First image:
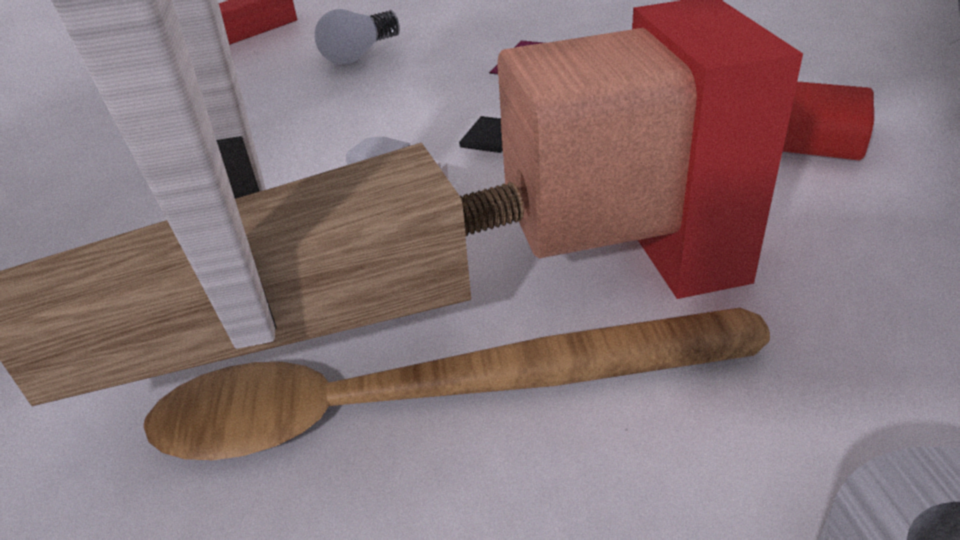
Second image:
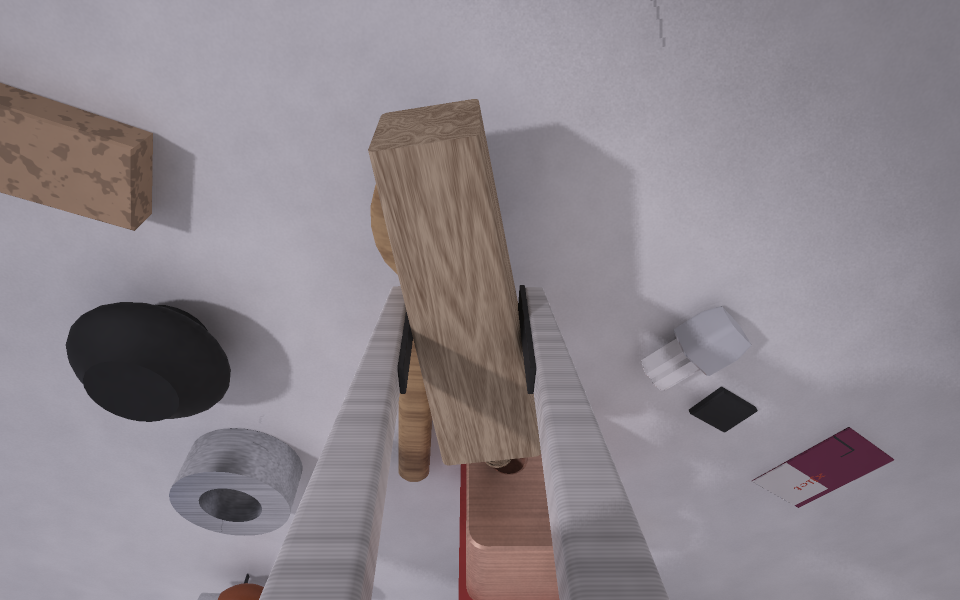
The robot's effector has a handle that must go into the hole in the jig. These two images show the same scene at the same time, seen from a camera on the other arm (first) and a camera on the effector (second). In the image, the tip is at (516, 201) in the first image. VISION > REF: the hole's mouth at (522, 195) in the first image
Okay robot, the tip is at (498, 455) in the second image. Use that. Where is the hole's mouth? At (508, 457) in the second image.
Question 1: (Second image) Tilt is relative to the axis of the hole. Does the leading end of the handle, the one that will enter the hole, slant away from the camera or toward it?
away

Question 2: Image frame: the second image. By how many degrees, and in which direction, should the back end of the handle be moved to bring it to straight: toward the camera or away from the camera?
1.7°, away from the camera

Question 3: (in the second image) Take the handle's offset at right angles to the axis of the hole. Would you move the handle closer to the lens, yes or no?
No

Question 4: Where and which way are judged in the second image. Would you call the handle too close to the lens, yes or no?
Yes

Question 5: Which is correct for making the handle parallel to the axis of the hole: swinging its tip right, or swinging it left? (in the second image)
Left

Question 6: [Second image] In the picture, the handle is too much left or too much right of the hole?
Too much left

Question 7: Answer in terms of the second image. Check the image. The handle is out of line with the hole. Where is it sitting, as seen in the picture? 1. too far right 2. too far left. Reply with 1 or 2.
2
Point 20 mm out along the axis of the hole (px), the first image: (442, 210)
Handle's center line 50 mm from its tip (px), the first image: (310, 257)
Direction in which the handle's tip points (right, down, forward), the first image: [0.93, -0.27, 0.25]
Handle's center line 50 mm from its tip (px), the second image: (474, 344)
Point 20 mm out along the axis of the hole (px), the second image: (511, 417)
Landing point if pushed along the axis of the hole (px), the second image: (497, 459)
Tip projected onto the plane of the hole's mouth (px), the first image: (526, 199)

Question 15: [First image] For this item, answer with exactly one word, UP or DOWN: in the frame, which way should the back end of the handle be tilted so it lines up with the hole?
UP
